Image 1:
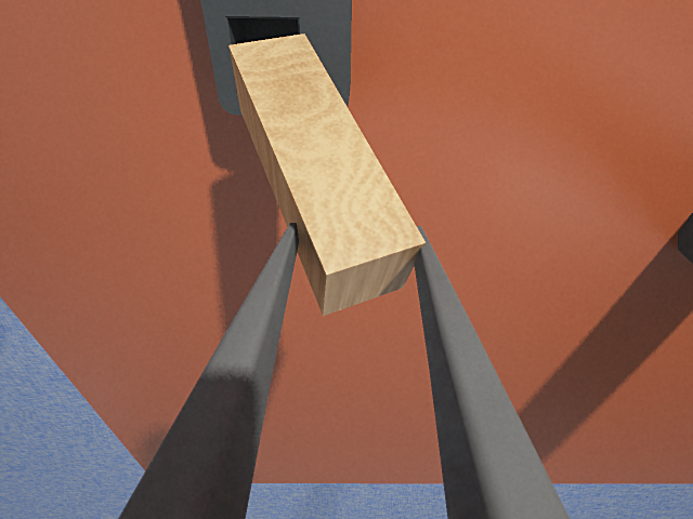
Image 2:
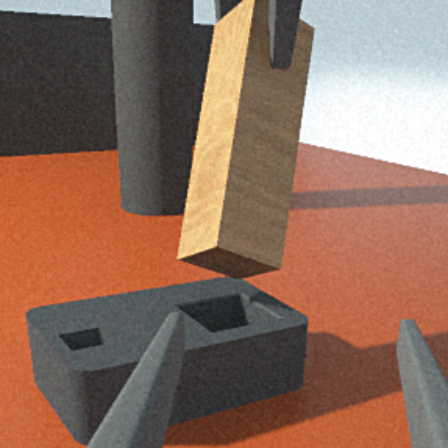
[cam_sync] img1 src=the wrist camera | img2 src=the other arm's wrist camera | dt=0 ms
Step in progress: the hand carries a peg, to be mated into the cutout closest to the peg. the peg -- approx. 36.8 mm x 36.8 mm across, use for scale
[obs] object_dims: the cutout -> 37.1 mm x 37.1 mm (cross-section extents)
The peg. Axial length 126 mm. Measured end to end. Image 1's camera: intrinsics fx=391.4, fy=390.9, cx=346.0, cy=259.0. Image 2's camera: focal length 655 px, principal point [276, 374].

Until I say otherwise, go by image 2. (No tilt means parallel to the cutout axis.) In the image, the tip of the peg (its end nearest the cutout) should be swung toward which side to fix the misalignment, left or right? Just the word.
right
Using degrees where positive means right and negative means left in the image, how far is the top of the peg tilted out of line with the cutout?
7°
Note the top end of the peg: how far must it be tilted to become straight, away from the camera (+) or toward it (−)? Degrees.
-34°
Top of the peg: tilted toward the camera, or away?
Away
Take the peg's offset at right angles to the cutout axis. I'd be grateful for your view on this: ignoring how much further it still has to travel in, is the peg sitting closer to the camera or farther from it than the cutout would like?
farther
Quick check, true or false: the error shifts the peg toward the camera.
False
